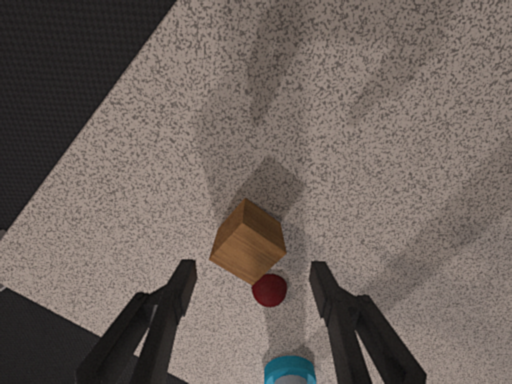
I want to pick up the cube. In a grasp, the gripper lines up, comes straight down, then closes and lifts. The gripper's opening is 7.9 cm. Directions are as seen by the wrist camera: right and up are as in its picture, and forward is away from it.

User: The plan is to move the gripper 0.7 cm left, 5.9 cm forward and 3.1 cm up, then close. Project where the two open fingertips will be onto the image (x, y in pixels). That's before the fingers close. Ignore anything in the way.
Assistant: (206, 214) and (286, 215)

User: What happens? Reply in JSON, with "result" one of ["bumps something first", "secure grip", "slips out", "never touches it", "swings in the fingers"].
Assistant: {"result": "slips out"}

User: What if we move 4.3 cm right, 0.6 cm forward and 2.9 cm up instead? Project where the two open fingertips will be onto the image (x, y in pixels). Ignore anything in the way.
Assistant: (258, 225) and (366, 227)

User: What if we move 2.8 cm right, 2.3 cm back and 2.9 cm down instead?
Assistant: (233, 331) and (367, 333)

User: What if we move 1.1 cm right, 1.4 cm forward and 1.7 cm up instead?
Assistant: (216, 240) and (319, 241)

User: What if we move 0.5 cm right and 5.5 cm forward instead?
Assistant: (218, 247) and (300, 248)
